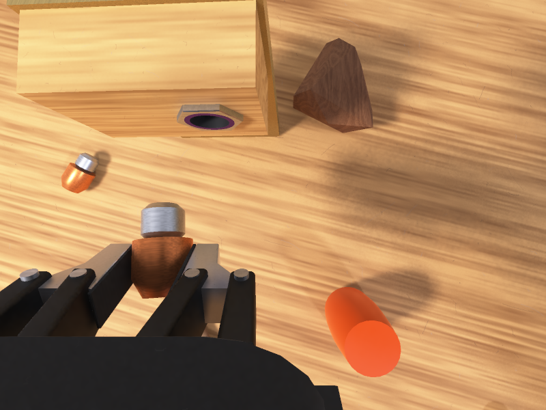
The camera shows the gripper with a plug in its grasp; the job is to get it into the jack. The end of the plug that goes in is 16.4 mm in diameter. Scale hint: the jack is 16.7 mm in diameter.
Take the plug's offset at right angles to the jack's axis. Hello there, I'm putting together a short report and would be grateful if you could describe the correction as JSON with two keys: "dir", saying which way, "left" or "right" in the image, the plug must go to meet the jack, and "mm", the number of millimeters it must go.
{"dir": "right", "mm": 17.9}
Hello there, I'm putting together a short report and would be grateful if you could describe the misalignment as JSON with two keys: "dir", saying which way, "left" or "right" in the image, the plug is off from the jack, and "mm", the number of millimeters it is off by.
{"dir": "left", "mm": 17.9}
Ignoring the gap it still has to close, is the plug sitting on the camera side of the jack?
Yes
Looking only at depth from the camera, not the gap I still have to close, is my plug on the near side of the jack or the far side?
It's on the near side.
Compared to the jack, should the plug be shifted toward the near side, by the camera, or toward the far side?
Toward the far side, 2.2 mm.
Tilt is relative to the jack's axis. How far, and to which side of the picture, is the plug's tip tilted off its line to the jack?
2° to the left
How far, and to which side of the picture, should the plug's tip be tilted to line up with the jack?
2° to the right
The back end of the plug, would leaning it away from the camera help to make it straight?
Yes
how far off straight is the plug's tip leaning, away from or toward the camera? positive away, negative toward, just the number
+11°
